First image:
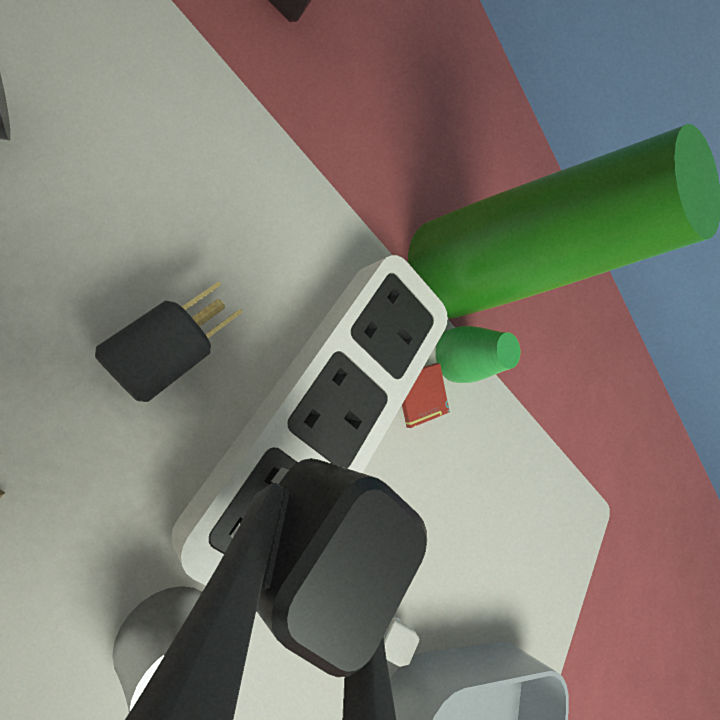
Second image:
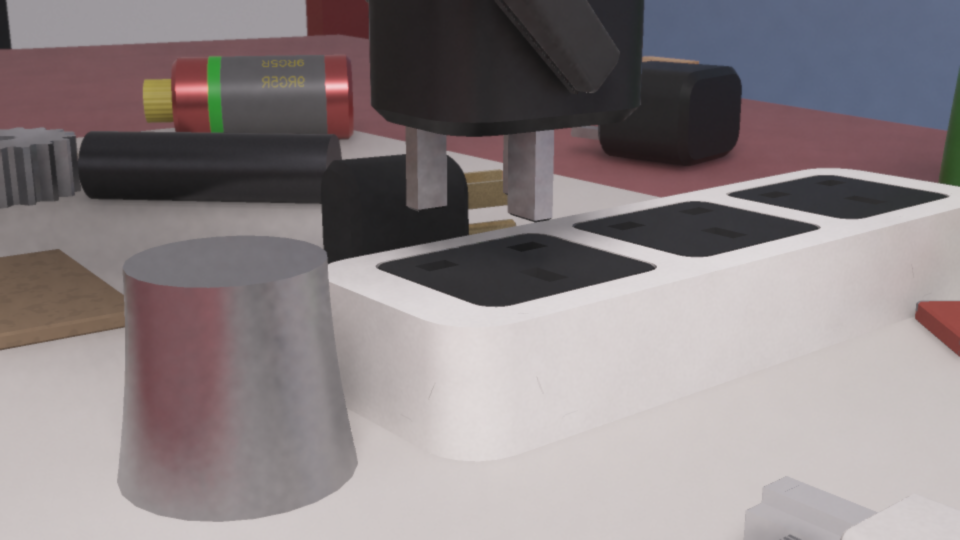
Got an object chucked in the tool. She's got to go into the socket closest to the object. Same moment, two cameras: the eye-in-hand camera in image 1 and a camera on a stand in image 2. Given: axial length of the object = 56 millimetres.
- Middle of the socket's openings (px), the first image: (275, 513)
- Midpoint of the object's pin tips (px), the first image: (279, 517)
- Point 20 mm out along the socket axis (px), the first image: (296, 528)
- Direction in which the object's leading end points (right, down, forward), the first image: [-0.53, 0.06, 0.85]
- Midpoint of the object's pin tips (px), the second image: (505, 210)
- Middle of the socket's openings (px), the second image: (515, 265)
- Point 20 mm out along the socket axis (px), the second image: (516, 158)
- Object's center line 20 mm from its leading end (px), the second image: (506, 101)
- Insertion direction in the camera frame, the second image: [0.00, 0.96, 0.27]
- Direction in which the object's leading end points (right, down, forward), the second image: [0.00, 0.96, 0.27]
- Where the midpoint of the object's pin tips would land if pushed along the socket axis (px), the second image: (504, 262)
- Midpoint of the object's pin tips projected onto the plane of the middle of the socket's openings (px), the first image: (269, 510)
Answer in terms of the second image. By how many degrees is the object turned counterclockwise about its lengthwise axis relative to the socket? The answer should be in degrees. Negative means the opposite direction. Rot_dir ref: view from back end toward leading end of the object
-4
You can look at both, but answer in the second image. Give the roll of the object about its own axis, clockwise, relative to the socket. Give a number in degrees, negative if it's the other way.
4
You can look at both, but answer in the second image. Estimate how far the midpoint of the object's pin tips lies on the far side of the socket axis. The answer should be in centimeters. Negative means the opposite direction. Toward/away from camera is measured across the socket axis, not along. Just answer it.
0.22
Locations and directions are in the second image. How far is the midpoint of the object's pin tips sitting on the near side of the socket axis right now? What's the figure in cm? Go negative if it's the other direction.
-0.22
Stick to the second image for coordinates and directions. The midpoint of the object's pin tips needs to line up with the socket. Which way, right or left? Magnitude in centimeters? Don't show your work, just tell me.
0.20 cm right
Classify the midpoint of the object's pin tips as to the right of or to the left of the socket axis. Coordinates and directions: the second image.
Left
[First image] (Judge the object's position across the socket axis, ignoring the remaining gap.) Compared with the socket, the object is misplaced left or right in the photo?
Left
